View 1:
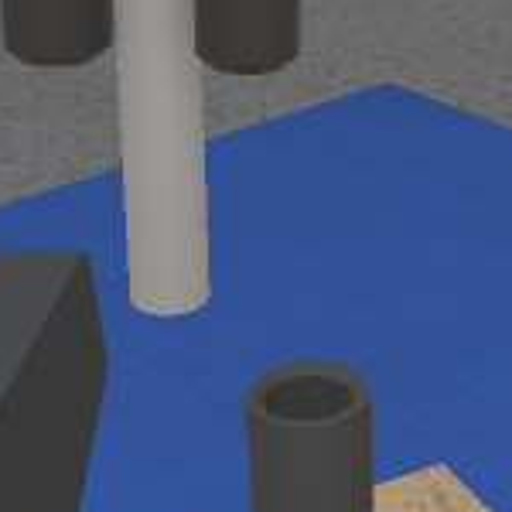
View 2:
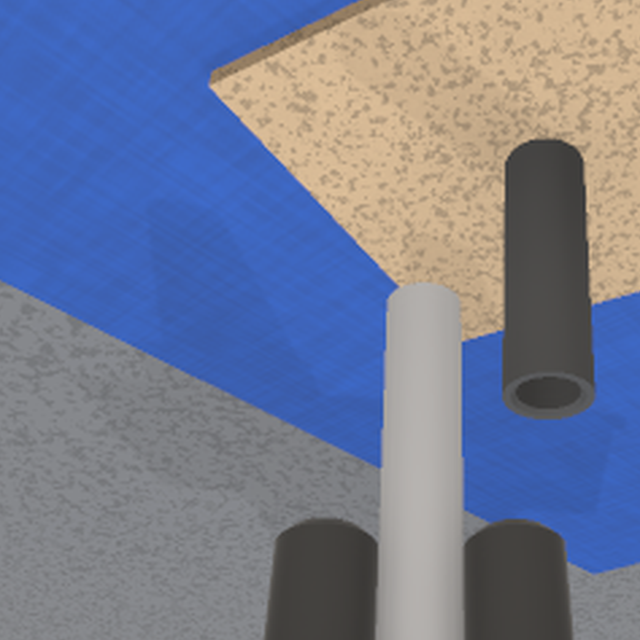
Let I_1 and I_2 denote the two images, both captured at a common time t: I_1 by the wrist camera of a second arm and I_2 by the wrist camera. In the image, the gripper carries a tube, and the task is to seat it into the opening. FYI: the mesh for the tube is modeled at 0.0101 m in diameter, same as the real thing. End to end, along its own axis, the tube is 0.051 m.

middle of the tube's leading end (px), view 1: (170, 295)
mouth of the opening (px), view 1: (307, 392)
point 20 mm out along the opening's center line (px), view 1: (300, 238)
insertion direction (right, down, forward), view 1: [-0.01, 0.91, 0.41]
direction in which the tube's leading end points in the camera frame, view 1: [-0.05, 0.90, 0.43]
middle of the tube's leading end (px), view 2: (424, 304)
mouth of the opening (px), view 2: (548, 397)
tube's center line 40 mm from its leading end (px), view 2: (420, 584)
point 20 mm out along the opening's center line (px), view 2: (550, 511)
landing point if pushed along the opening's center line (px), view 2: (424, 302)
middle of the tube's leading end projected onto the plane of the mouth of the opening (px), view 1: (170, 298)
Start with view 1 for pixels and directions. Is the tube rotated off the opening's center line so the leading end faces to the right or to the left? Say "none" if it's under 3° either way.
none
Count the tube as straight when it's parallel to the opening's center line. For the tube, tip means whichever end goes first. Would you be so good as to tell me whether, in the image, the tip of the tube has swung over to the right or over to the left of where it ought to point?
It has swung 2° over to the left.
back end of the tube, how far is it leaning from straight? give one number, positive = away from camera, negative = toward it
-2°
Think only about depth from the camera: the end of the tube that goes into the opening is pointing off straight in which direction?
Away from the camera
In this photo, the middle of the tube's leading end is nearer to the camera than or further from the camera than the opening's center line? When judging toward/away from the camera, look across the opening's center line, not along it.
further
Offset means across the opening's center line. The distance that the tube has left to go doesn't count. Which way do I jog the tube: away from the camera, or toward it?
toward
